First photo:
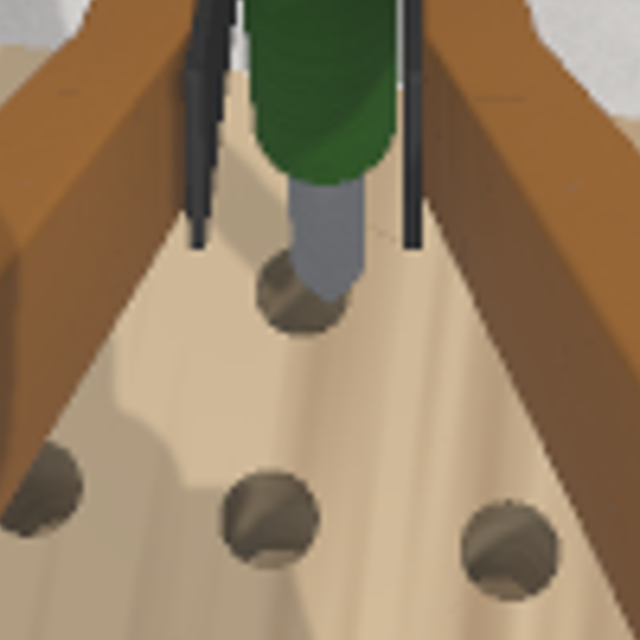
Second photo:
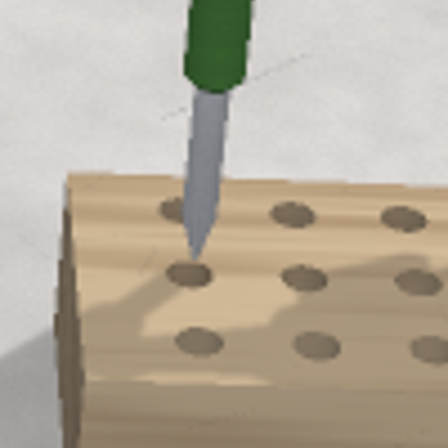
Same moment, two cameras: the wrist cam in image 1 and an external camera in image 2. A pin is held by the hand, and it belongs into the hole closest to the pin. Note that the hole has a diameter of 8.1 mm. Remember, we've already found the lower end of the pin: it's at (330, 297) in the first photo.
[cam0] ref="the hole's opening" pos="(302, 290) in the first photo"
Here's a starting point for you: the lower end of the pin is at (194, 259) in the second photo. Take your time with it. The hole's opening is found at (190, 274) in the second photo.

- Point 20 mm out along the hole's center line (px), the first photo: (297, 200)
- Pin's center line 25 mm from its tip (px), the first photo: (326, 182)
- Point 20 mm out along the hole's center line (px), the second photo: (200, 174)
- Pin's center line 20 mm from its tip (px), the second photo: (205, 159)
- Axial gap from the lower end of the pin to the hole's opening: 1.5 mm
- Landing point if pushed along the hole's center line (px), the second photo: (193, 266)
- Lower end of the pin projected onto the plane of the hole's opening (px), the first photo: (330, 303)
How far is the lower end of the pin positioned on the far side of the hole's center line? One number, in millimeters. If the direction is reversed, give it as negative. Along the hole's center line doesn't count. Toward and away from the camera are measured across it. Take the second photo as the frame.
2.6
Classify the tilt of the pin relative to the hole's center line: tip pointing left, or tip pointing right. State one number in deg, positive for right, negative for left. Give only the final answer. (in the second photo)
0
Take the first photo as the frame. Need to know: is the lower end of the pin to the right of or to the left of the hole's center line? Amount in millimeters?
2.3 mm right
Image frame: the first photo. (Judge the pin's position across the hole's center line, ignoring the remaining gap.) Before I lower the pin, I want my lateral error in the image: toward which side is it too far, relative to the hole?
The right.
